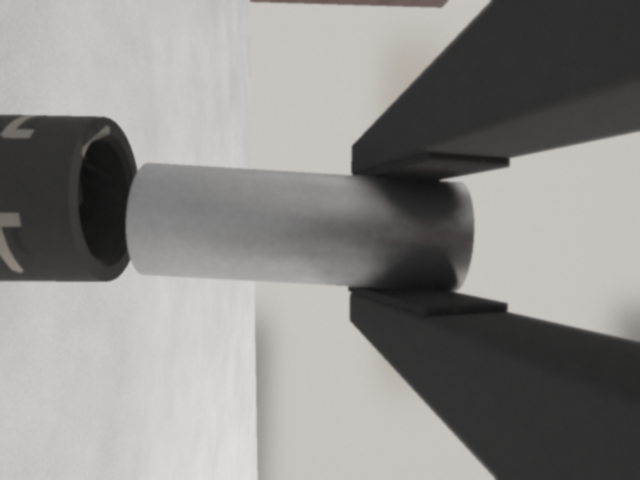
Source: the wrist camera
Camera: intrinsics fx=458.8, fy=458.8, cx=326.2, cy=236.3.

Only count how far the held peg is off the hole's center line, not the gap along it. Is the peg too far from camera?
Yes
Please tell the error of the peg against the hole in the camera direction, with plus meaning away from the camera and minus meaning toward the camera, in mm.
+2.9 mm
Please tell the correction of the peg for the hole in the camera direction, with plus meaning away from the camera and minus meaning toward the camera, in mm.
-2.9 mm
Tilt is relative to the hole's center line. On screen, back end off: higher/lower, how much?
Lower, 3°
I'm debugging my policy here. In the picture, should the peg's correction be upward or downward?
Upward
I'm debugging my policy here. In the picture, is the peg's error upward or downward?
Downward
